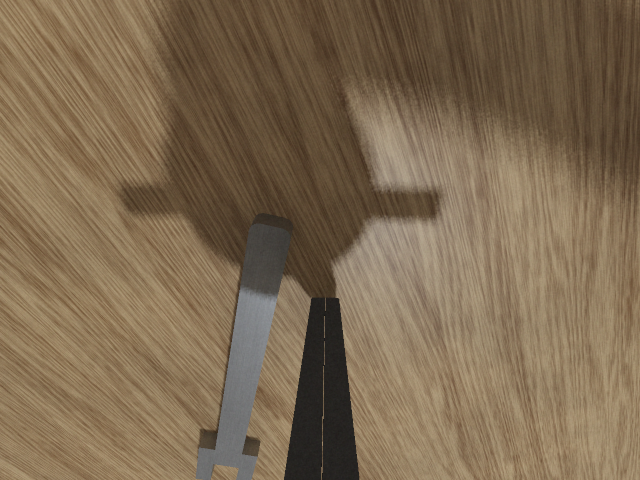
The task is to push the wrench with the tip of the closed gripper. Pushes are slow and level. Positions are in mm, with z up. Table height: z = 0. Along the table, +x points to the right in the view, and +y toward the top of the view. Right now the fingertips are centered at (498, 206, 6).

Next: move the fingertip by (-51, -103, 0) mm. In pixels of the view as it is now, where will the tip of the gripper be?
(244, 426)

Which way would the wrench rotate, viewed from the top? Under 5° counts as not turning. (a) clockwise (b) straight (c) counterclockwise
b
